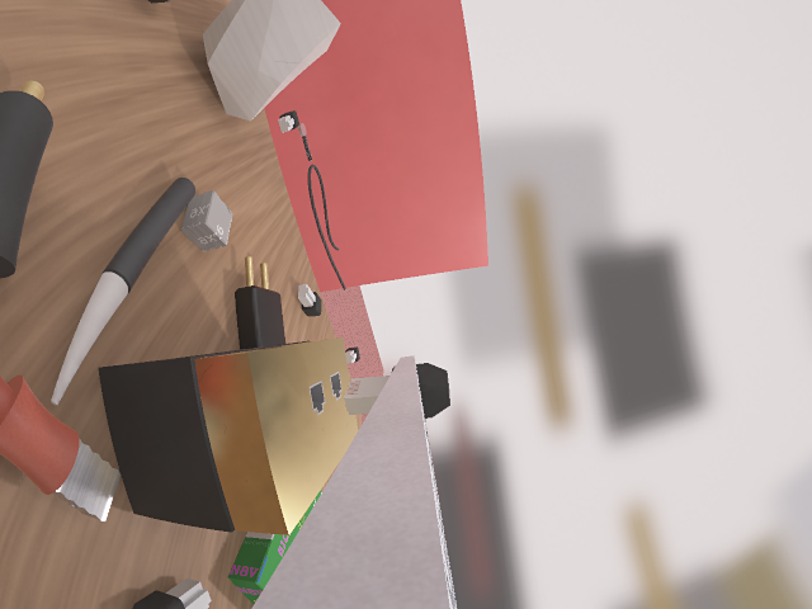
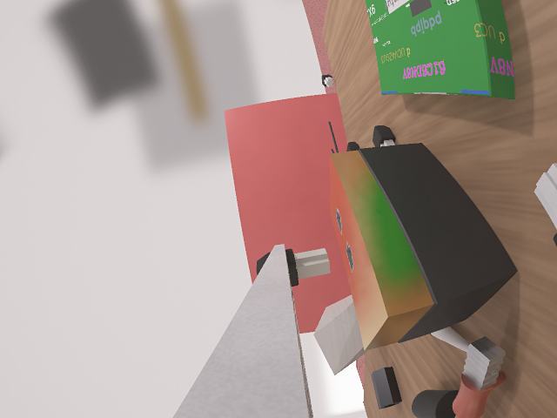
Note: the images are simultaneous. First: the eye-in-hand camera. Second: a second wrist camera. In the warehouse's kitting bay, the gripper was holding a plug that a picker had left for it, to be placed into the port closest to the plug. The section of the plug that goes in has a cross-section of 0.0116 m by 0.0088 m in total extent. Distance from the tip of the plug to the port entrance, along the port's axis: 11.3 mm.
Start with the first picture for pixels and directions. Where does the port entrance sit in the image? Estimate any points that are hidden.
(317, 395)

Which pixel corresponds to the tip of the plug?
(349, 396)

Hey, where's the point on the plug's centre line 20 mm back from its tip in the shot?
(409, 391)

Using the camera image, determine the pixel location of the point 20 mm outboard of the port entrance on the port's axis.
(374, 389)

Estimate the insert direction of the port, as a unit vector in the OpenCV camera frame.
[-0.99, 0.15, 0.06]

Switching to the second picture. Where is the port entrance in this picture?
(349, 257)

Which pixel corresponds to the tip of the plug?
(326, 260)

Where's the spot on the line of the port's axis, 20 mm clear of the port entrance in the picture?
(308, 263)

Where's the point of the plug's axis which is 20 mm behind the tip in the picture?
(285, 268)

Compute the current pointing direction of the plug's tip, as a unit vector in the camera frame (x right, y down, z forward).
[0.99, -0.17, 0.00]

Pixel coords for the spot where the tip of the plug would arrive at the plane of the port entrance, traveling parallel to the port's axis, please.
(350, 256)

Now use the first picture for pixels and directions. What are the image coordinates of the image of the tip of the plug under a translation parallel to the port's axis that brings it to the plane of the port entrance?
(317, 399)

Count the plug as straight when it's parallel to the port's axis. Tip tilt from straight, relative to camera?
3° away from the camera.

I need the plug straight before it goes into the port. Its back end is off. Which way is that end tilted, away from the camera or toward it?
Toward the camera.

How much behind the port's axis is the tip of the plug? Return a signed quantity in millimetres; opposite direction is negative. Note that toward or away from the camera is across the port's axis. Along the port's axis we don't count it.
-0.3

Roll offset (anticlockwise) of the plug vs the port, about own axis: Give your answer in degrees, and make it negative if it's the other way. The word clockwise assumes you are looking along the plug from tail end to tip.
23

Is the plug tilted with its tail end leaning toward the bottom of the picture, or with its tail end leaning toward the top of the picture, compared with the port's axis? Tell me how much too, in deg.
2 degrees down
